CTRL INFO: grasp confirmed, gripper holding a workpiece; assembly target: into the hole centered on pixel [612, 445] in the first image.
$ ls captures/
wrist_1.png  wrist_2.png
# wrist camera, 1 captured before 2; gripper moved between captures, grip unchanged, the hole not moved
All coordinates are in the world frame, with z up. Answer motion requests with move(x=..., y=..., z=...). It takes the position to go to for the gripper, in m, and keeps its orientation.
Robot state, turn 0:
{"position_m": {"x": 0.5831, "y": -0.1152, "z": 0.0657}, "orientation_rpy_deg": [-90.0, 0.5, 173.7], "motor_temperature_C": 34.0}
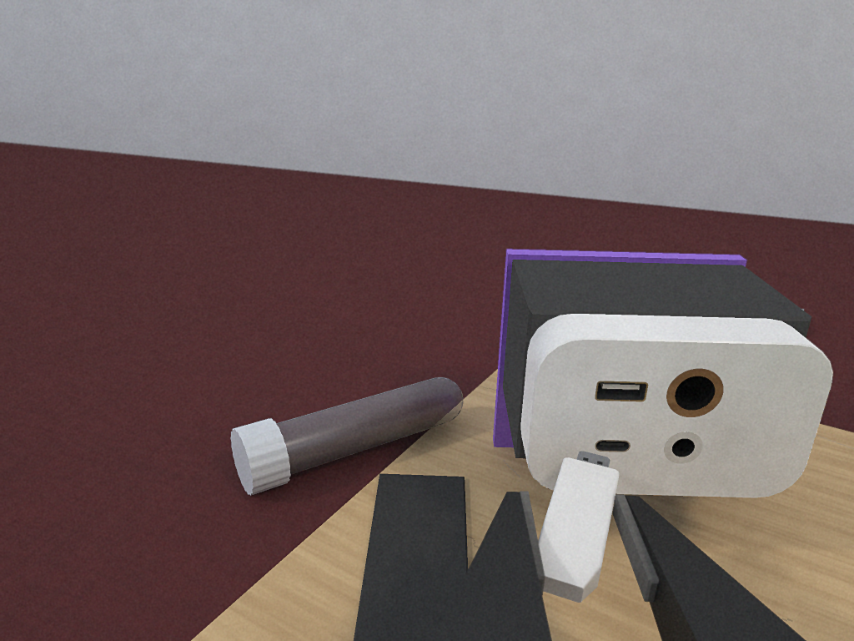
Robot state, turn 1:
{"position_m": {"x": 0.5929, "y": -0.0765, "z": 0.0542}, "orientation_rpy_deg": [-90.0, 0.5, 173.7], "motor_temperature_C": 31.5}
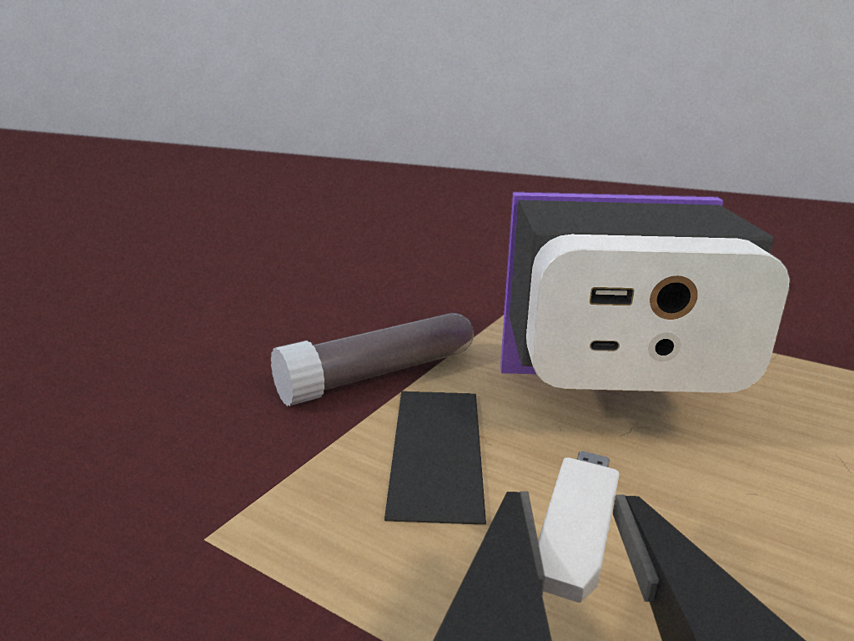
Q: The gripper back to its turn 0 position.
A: move(x=0.5831, y=-0.1152, z=0.0657)
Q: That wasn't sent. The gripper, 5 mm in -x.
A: move(x=0.5879, y=-0.0765, z=0.0542)
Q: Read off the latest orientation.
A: [-90.0, 0.5, 173.7]
